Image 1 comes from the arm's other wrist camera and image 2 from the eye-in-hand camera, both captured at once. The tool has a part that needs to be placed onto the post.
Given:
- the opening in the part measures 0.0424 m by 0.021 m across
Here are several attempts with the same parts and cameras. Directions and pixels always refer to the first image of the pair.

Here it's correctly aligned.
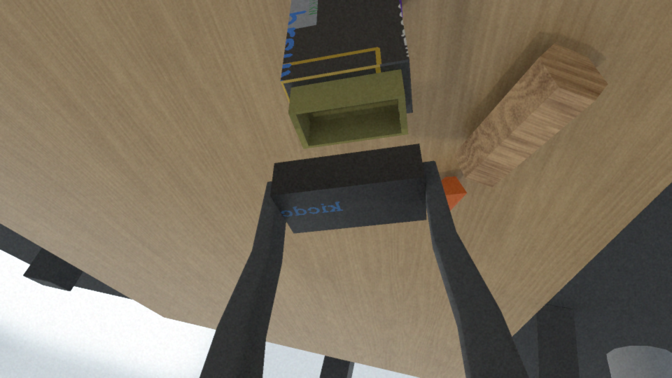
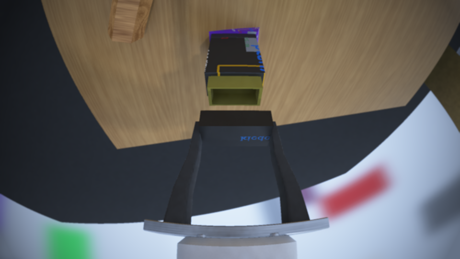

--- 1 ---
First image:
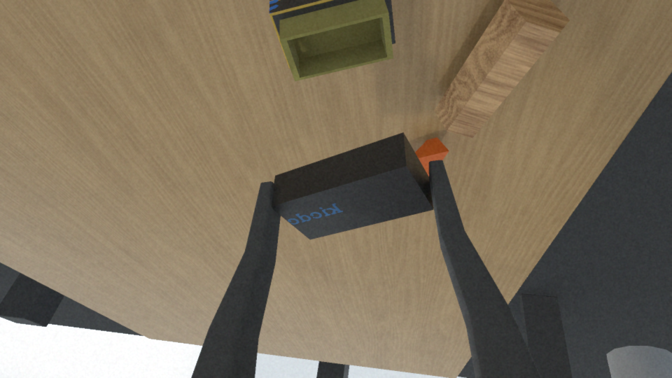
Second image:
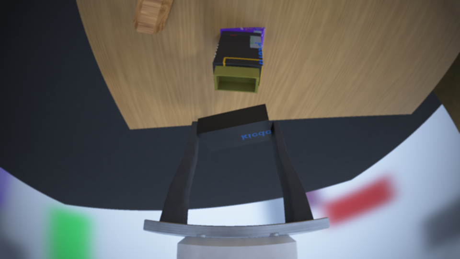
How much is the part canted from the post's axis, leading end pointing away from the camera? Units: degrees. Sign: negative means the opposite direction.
0
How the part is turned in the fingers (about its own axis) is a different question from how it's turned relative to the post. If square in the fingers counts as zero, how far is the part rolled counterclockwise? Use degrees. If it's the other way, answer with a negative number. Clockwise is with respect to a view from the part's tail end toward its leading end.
17
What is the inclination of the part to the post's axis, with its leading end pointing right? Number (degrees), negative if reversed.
7
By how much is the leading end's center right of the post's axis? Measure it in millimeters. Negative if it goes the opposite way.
-2.1
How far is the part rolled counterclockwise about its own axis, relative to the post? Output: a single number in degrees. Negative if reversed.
17
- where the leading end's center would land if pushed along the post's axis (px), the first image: (337, 77)

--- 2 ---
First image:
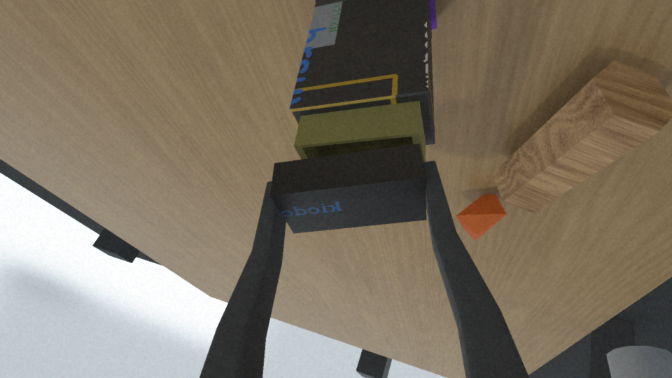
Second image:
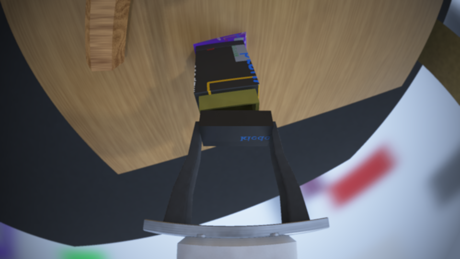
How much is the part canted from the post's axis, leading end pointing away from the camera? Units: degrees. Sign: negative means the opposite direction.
2
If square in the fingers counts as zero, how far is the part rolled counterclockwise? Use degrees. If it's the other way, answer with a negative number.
0
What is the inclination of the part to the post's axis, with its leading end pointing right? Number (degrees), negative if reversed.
-6
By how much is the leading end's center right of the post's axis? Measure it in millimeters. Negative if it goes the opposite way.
-2.5
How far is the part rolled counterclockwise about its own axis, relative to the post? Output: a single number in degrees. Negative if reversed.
-4
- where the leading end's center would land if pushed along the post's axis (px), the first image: (353, 160)
